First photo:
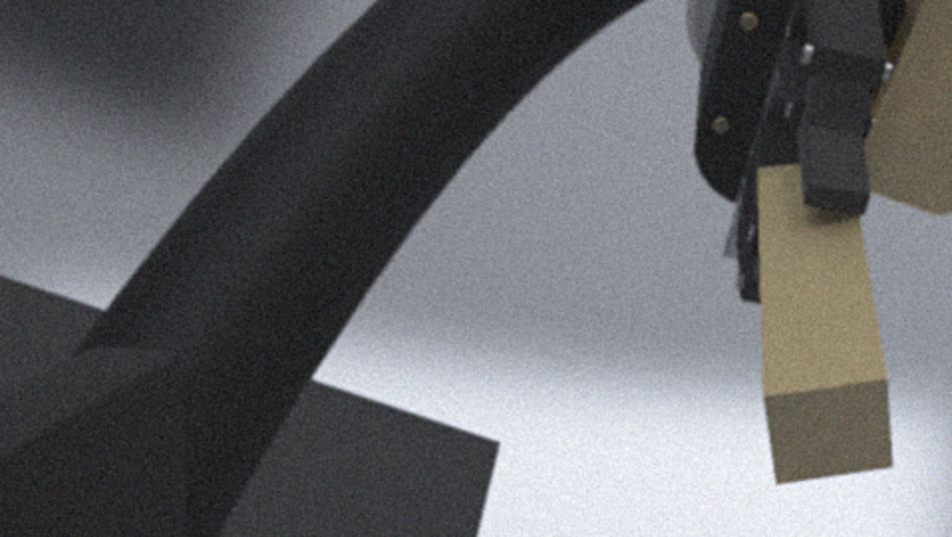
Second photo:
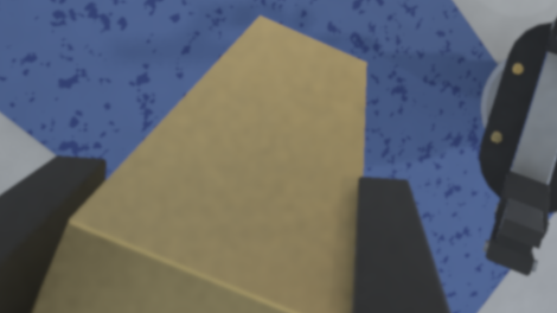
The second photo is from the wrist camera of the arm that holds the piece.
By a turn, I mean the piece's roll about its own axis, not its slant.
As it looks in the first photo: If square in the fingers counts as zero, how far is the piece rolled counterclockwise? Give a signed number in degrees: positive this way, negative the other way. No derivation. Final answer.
20
